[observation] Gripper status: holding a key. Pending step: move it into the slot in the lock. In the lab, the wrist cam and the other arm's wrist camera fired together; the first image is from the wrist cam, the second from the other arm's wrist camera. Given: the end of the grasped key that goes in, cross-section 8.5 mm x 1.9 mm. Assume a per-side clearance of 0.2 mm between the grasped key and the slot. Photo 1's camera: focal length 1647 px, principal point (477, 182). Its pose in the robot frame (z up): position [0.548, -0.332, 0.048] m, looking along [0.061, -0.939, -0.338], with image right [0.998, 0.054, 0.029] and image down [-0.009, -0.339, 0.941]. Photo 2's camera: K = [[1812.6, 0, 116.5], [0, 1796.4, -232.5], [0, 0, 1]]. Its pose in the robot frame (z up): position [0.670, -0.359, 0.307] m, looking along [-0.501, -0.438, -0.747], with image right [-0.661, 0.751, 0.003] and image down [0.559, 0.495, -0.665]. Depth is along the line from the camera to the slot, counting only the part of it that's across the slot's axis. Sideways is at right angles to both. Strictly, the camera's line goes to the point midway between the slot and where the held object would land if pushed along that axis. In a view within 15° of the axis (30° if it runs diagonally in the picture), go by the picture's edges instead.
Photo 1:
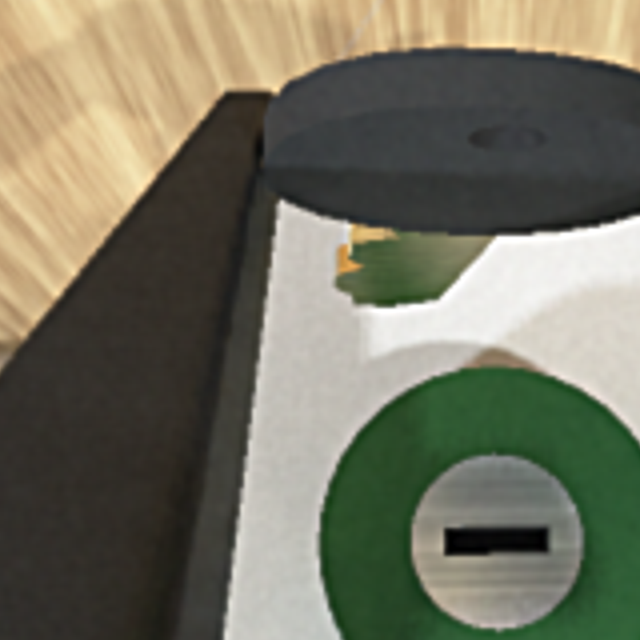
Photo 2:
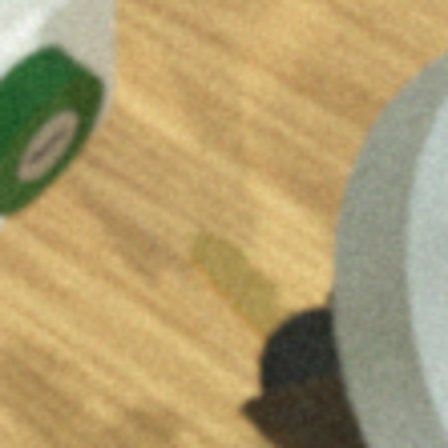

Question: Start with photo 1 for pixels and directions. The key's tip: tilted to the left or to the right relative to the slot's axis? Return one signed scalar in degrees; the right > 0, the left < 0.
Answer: -10
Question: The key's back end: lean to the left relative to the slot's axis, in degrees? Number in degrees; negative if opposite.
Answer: -10
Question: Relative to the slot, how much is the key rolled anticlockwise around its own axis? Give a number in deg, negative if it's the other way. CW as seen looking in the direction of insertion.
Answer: -2
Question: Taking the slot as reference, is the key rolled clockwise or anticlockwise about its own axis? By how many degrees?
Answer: clockwise, 2°
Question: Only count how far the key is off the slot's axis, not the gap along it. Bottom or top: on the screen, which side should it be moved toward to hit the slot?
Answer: bottom
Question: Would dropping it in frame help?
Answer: Yes
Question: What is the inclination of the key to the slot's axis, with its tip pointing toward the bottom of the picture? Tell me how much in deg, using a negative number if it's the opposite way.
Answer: -3
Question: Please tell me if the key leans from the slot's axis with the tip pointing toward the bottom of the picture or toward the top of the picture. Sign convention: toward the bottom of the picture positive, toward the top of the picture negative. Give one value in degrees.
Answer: -3
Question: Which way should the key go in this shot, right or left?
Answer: It should go right.
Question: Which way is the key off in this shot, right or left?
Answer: It's off to the left.
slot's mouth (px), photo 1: (497, 540)
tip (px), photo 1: (372, 293)
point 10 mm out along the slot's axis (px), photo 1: (505, 523)
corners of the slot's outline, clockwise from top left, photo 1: (443, 527), (549, 525), (550, 553), (444, 556)
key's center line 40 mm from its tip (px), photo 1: (507, 112)
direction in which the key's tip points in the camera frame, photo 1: [-0.23, 0.29, 0.93]
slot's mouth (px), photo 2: (47, 146)
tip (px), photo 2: (197, 234)
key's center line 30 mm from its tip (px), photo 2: (314, 358)
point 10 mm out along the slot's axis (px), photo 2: (90, 180)
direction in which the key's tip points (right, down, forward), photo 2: [-0.62, -0.55, 0.56]
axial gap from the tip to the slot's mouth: 2.58 cm
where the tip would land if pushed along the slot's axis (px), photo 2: (88, 148)
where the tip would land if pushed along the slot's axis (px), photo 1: (374, 375)
